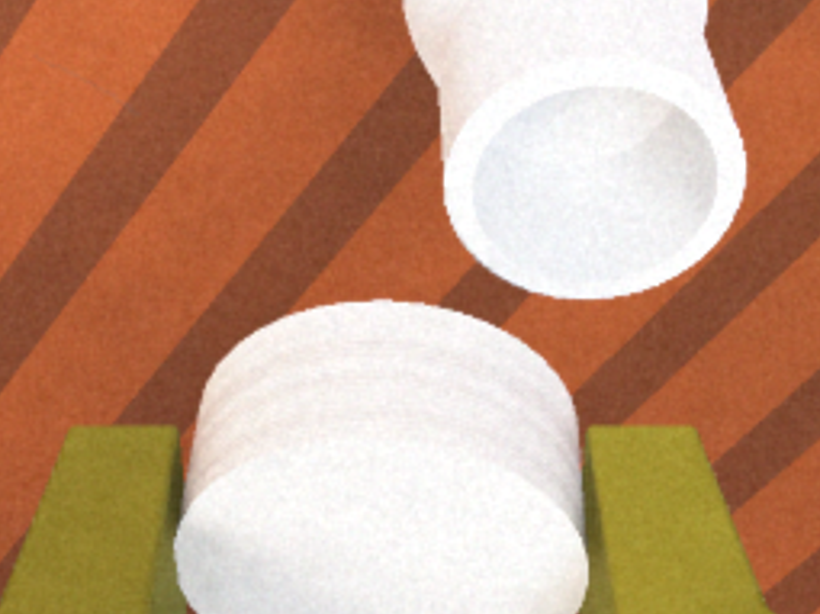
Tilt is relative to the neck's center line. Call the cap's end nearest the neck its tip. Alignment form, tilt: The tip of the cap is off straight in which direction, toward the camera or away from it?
The tip is off straight by 4.4° toward the camera.
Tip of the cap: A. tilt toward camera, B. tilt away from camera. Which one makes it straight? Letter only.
B
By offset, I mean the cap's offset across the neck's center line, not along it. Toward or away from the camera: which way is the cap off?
Away from the camera
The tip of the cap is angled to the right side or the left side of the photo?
It is angled to the right side.
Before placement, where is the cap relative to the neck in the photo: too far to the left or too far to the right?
It's too far to the left.
